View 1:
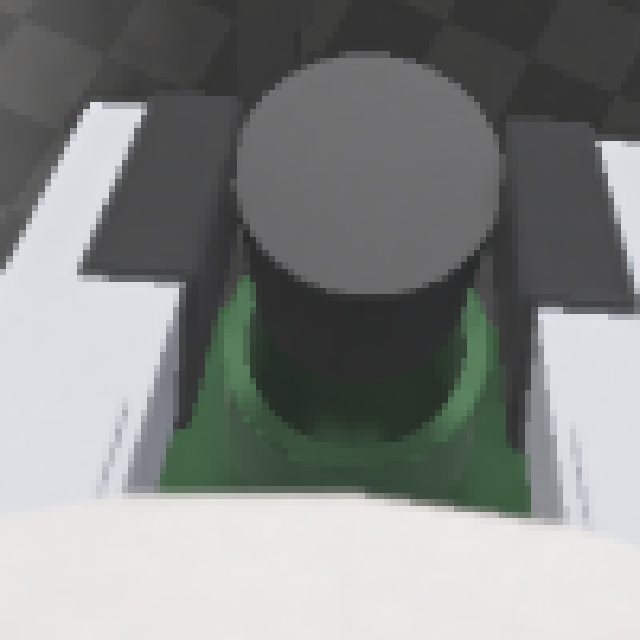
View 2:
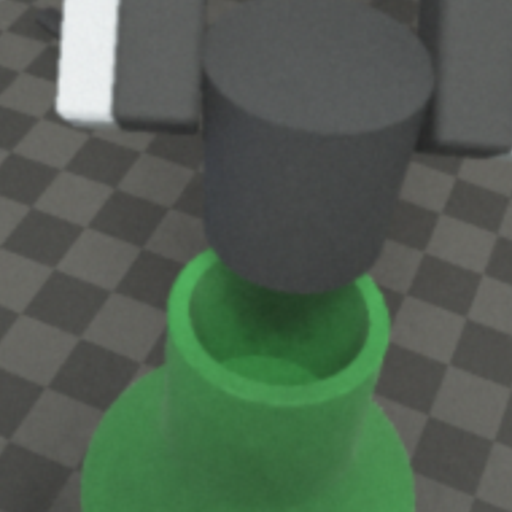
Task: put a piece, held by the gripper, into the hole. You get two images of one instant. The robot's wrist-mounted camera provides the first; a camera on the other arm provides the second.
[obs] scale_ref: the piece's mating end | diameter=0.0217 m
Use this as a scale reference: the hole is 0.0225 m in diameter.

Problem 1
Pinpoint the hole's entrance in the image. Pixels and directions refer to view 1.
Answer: (356, 342)
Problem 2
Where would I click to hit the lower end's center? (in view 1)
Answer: (360, 279)
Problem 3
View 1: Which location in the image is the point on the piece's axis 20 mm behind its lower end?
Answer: (367, 188)
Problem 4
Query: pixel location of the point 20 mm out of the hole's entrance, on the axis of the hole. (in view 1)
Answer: (361, 263)
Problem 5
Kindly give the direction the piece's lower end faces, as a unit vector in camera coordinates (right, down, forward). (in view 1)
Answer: [-0.07, 0.44, 0.90]
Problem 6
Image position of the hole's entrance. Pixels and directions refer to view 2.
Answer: (279, 312)
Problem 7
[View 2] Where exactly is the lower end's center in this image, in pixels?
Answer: (294, 224)
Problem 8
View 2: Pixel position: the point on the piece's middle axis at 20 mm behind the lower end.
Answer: (315, 83)
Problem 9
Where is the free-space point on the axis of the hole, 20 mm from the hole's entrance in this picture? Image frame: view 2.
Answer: (298, 194)
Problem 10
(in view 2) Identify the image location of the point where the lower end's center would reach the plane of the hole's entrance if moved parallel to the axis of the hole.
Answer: (279, 313)
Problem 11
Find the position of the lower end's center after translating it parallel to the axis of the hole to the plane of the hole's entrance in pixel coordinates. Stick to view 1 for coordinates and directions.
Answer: (356, 340)
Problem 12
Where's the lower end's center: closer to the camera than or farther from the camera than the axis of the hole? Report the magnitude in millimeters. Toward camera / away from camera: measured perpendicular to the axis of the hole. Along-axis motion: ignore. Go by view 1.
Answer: Farther, 0.2 mm
